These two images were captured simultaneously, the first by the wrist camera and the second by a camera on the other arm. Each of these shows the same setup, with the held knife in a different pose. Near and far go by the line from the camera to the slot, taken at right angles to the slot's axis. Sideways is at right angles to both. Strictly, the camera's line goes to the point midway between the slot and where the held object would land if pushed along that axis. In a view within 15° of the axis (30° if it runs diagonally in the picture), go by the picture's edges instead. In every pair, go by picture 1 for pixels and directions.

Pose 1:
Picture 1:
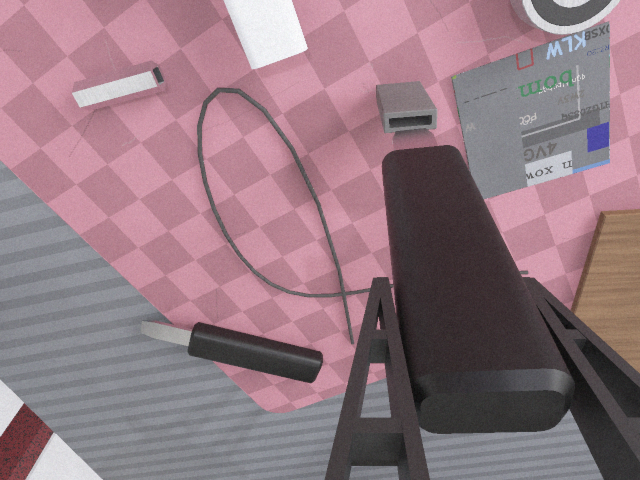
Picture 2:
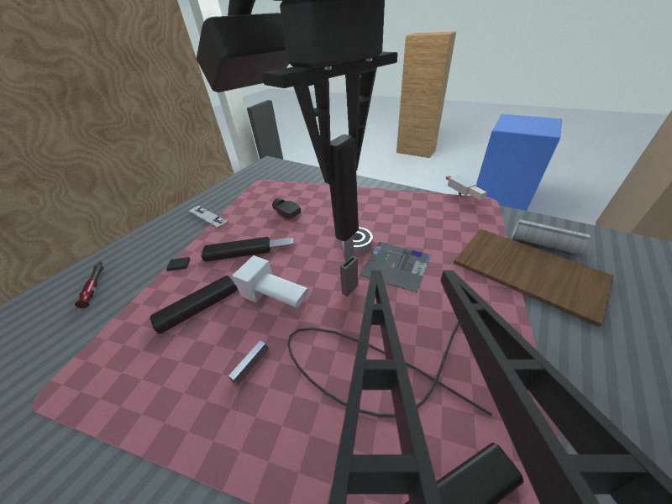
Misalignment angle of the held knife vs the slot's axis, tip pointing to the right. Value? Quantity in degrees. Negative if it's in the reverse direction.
2

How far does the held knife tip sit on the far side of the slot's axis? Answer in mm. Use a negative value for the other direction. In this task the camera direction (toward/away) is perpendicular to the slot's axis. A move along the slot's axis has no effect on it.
1.0

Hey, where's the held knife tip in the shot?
(410, 130)

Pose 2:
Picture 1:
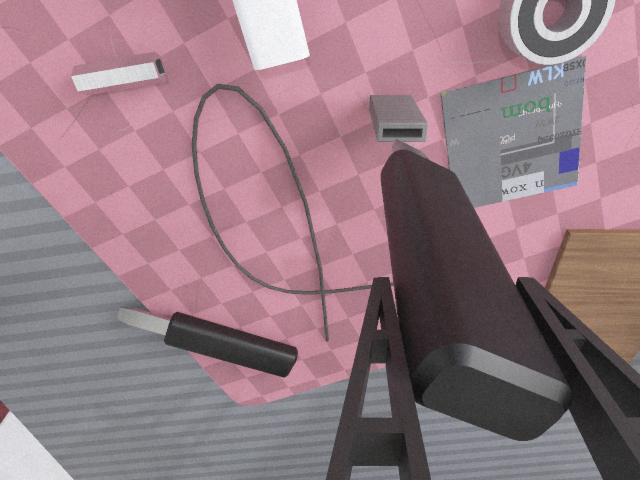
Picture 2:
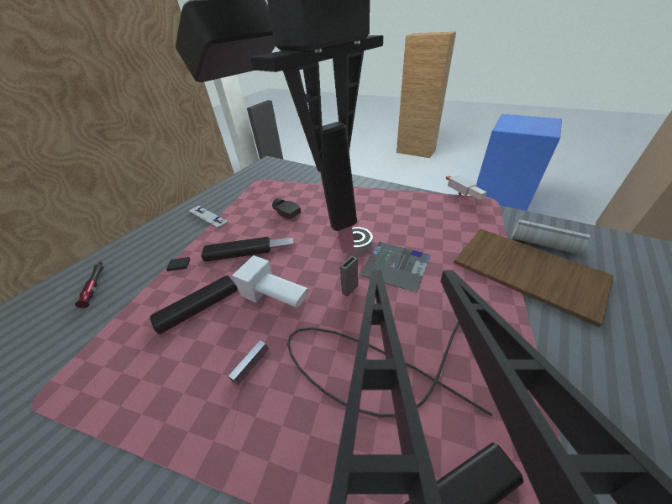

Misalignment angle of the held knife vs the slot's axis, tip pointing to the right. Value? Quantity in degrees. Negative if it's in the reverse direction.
1

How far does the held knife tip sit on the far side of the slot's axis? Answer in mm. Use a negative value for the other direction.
-0.1

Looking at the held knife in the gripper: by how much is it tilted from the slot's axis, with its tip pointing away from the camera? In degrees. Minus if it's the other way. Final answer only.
4

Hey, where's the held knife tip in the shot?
(408, 146)

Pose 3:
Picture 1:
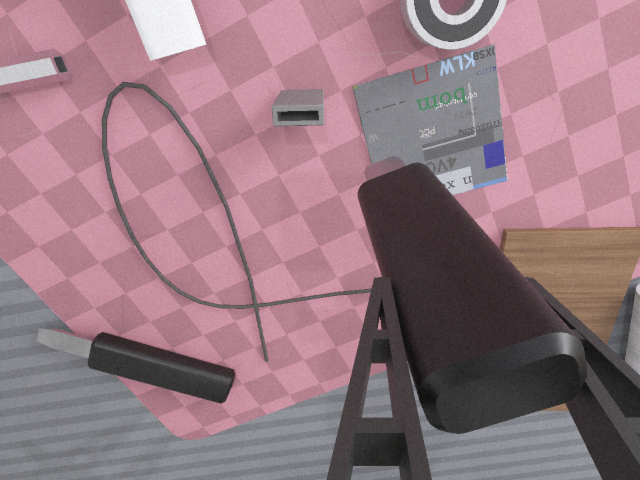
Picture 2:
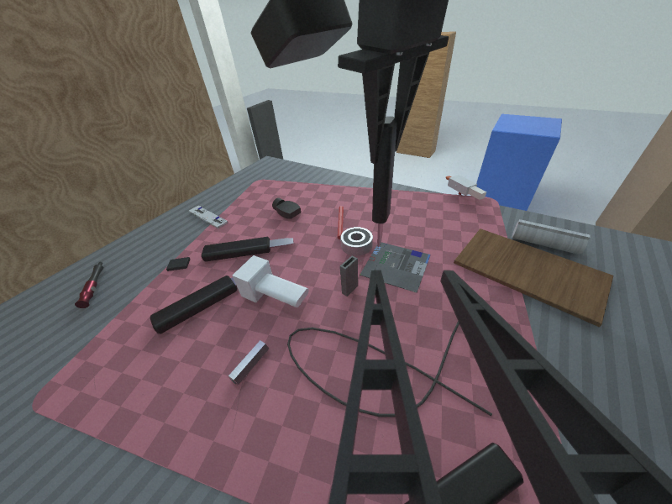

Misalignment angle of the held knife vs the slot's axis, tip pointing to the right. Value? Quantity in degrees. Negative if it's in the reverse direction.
-2

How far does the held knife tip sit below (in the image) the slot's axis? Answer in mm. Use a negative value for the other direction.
15.2

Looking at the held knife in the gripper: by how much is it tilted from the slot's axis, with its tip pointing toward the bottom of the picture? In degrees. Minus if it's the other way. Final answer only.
1

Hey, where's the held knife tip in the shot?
(379, 162)

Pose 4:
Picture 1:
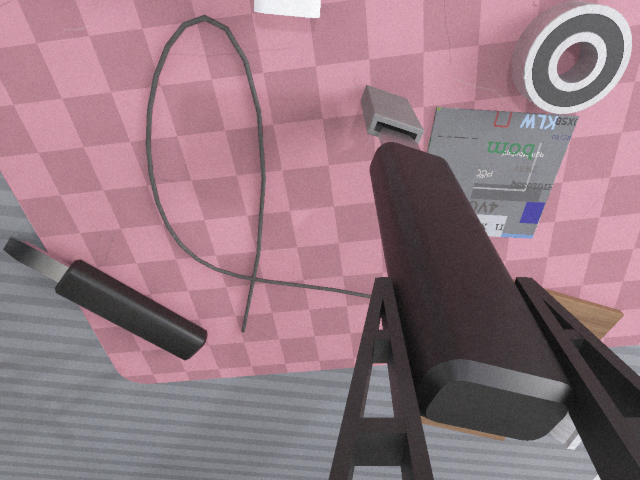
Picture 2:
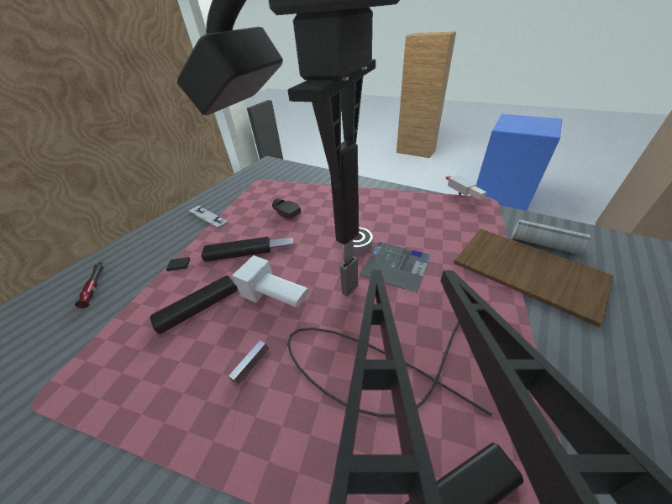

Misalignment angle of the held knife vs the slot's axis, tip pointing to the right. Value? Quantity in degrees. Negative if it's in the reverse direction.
0

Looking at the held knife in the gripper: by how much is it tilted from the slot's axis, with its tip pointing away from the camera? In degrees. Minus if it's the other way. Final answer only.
0

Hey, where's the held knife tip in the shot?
(395, 132)
